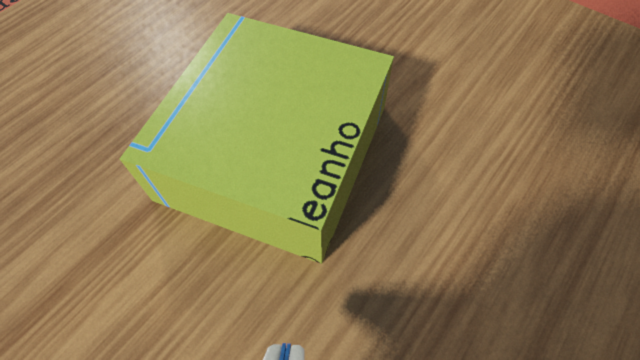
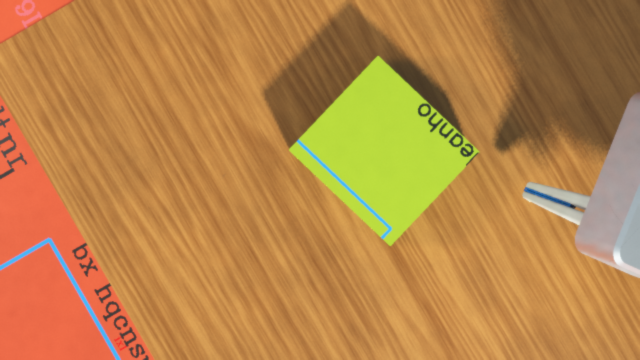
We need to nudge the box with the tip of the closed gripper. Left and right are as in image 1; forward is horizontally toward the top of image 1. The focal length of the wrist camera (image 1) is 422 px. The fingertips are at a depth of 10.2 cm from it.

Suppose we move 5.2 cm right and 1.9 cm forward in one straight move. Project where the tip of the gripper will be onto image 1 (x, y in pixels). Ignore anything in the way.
(488, 275)

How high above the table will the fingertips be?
2.2 cm

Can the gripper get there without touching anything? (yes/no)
yes
